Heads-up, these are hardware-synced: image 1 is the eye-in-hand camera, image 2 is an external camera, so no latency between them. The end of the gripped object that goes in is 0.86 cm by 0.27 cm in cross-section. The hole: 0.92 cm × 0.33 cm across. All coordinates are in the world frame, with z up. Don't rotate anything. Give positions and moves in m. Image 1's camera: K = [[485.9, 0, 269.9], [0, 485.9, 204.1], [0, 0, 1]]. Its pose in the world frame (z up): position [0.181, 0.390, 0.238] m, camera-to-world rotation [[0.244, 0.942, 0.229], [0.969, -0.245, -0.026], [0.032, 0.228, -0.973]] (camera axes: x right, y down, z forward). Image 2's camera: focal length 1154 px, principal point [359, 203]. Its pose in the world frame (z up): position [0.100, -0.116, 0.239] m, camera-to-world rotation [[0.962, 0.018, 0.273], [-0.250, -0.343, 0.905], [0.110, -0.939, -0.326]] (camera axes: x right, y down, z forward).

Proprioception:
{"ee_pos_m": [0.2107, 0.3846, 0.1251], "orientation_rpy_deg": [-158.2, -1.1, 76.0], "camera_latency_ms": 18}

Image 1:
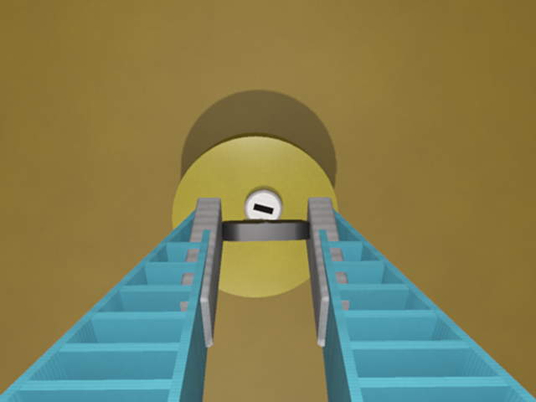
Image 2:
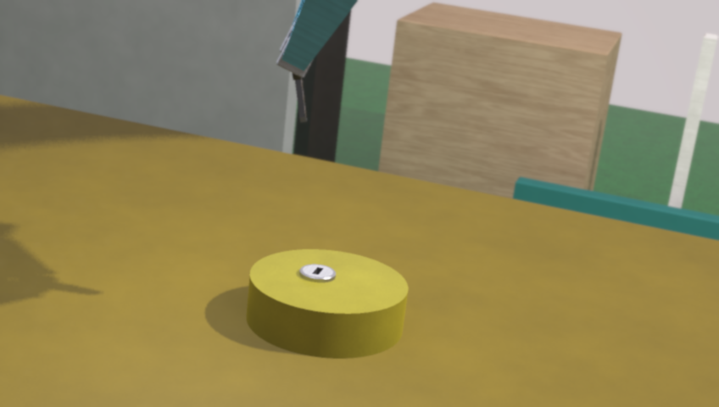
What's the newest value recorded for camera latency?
18 ms
